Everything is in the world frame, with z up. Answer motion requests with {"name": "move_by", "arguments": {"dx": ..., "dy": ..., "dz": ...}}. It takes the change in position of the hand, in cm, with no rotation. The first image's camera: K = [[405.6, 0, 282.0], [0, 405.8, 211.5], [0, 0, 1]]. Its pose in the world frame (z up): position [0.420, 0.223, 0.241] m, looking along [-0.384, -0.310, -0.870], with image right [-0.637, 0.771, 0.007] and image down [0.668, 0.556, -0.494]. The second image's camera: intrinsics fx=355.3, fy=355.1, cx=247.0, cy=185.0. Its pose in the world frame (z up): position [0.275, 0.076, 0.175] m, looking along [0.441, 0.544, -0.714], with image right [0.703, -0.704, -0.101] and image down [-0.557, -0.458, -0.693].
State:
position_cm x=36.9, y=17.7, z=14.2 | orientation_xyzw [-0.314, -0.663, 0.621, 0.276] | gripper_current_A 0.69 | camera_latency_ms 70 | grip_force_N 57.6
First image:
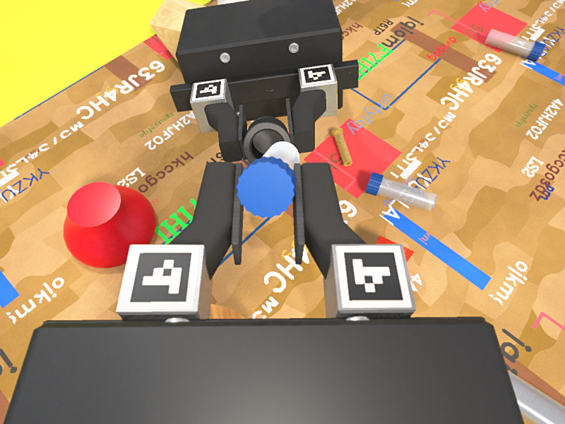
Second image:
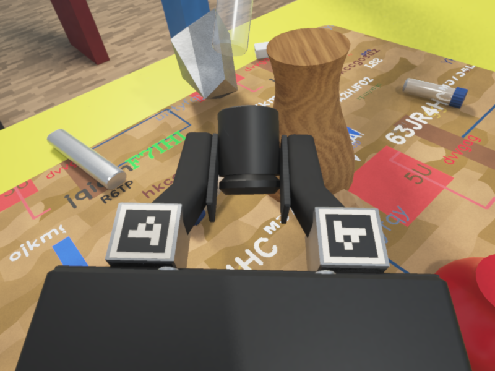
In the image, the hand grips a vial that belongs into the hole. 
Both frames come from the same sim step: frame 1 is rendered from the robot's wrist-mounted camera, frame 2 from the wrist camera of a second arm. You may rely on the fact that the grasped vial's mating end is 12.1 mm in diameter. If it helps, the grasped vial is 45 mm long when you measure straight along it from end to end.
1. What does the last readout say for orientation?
[-0.314, -0.663, 0.621, 0.276]
